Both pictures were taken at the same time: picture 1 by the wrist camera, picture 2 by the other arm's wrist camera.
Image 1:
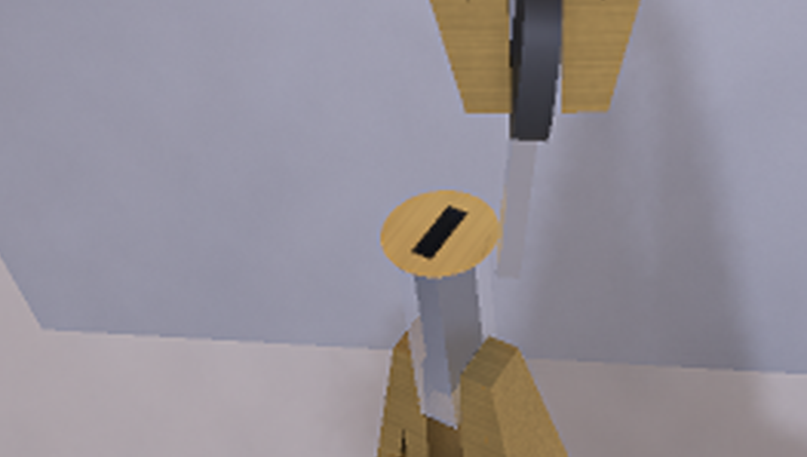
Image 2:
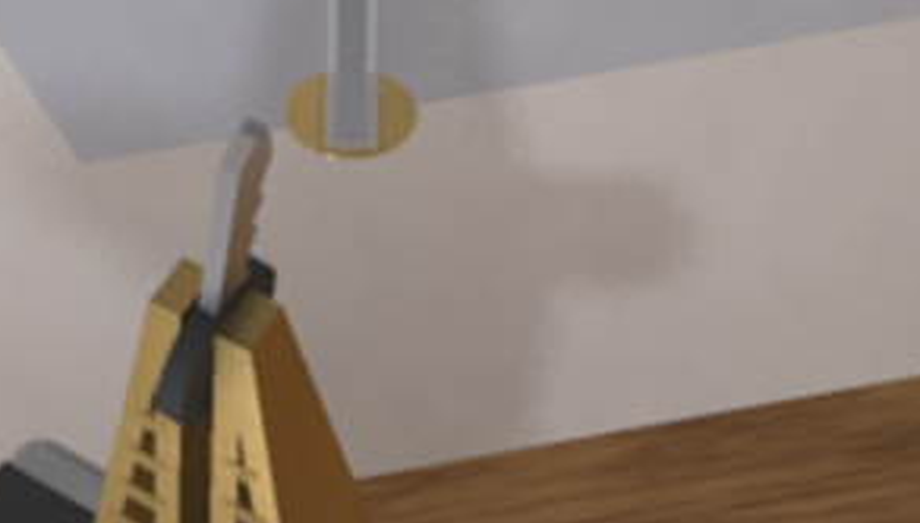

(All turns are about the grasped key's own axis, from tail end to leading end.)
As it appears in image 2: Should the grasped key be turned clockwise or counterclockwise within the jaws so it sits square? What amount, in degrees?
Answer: 0°
